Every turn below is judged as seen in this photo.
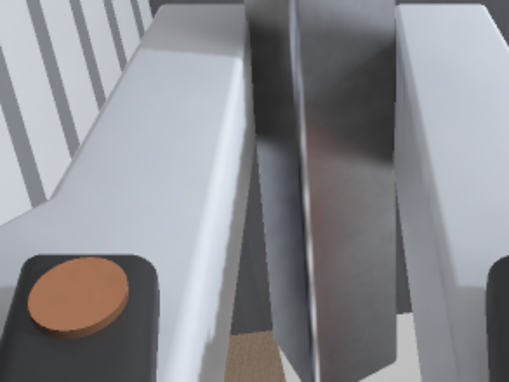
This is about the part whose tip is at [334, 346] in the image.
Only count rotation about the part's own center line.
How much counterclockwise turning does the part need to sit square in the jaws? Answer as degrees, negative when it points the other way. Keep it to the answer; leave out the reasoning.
-29
